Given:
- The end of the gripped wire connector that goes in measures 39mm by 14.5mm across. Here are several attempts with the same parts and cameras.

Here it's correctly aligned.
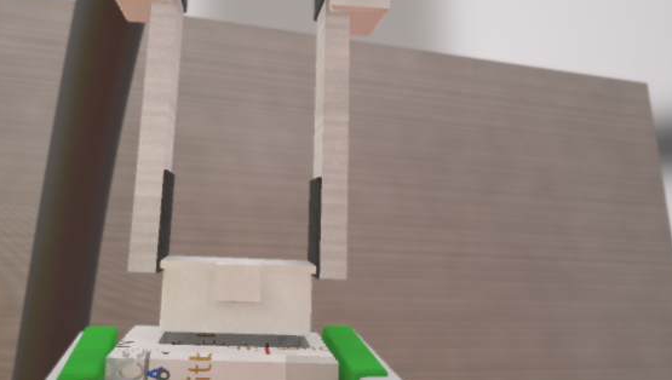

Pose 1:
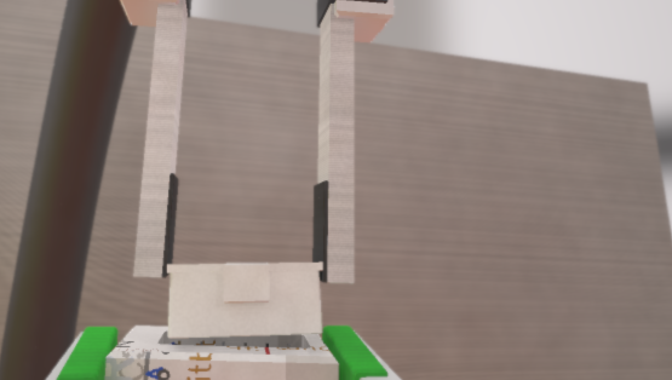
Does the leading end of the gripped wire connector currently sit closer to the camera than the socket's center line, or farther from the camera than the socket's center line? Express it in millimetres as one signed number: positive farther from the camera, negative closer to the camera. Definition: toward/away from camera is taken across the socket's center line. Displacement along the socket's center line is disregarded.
-3.3
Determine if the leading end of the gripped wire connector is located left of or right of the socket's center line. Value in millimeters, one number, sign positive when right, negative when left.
2.6
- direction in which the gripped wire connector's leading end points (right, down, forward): [0.02, 0.95, -0.32]

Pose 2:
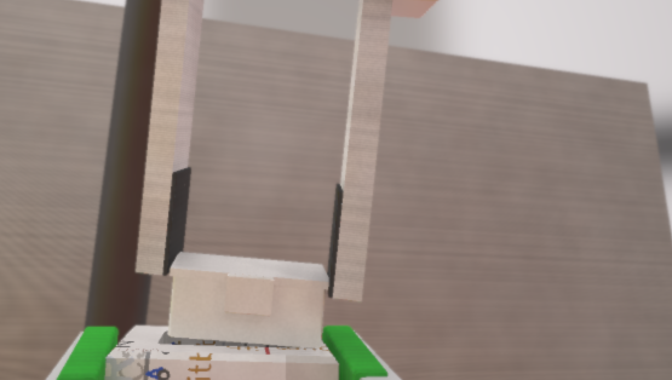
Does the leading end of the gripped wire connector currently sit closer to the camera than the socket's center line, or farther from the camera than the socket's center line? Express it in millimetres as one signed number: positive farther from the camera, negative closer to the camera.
-1.4
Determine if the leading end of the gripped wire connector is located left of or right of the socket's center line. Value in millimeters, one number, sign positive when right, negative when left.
2.5
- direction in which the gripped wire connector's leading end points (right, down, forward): [-0.10, 0.99, 0.01]

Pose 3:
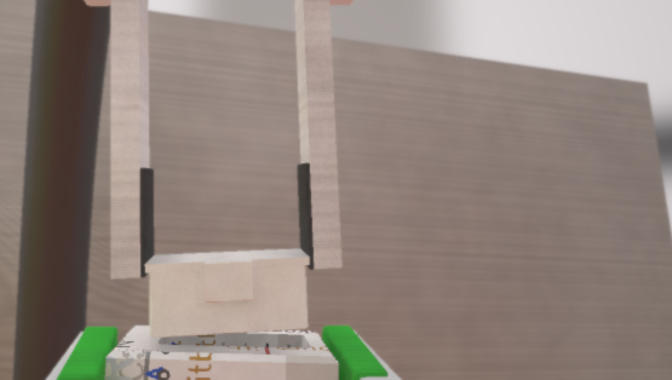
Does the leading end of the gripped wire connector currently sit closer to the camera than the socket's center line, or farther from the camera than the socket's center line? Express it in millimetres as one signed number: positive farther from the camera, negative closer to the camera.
-5.9
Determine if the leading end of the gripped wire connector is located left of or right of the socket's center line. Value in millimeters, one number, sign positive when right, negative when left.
-1.5
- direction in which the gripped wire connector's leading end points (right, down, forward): [0.03, 0.99, -0.11]

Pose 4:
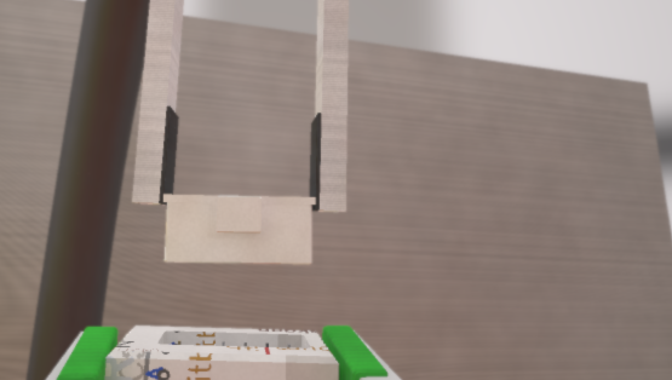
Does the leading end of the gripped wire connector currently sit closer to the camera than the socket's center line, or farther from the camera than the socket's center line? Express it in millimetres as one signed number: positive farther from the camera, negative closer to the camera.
0.0
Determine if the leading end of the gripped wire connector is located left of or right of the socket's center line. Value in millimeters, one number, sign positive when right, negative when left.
0.0
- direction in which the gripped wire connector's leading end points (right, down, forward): [-0.02, 0.99, -0.15]
